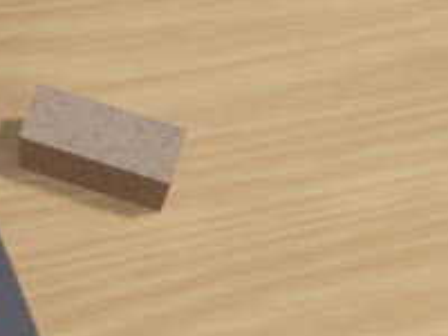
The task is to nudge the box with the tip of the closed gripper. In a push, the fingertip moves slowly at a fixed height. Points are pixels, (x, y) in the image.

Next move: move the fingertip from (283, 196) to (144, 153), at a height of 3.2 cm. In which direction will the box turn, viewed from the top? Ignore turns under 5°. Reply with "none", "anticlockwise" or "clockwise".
none

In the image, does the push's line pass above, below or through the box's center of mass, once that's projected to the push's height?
Through it

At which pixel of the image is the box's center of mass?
(100, 148)
